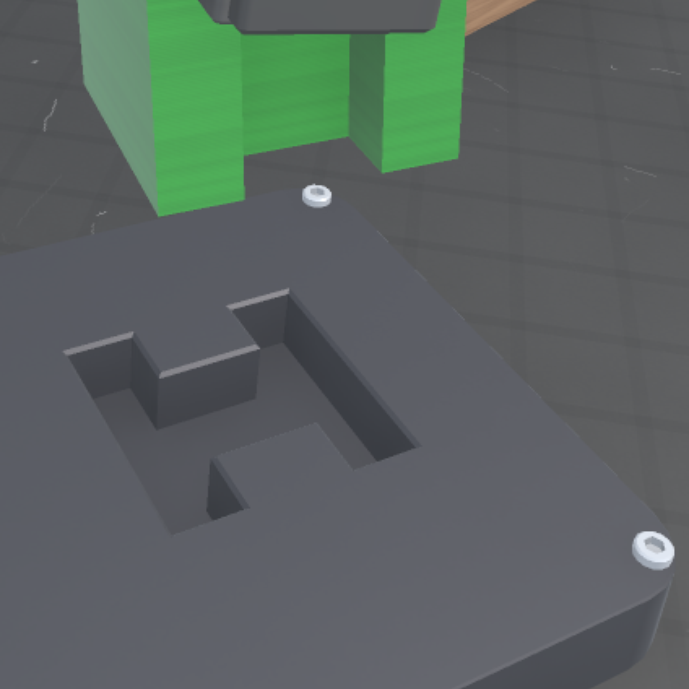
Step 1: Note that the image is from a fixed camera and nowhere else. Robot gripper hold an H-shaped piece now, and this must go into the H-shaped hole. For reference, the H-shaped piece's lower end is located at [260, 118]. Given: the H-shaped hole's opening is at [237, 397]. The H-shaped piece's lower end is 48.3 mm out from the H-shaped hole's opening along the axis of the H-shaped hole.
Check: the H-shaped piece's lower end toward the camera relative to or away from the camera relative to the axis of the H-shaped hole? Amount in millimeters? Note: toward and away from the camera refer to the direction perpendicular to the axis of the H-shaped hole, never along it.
0 mm
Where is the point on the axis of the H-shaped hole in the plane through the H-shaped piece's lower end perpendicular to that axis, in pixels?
[260, 118]
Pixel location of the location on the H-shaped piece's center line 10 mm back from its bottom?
[259, 49]
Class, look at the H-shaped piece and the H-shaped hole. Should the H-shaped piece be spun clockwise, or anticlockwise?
anticlockwise
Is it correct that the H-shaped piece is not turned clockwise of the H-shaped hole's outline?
No
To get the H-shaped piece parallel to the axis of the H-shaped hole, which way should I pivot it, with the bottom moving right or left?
Left
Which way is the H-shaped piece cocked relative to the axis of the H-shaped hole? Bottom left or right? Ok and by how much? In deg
Right, 5 deg
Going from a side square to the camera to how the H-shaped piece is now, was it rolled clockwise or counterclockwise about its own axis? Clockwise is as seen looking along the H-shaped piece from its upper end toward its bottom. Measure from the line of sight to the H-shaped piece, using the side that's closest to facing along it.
Counterclockwise
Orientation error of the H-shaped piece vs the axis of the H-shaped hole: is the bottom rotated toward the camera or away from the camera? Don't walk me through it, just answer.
Toward
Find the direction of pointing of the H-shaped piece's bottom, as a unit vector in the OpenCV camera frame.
[0.00, 0.91, 0.42]
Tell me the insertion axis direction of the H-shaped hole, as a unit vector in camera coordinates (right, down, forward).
[-0.09, 0.88, 0.47]
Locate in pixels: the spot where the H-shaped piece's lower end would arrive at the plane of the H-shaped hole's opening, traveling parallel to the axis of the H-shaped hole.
[237, 397]
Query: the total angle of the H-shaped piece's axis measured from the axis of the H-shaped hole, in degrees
6 deg
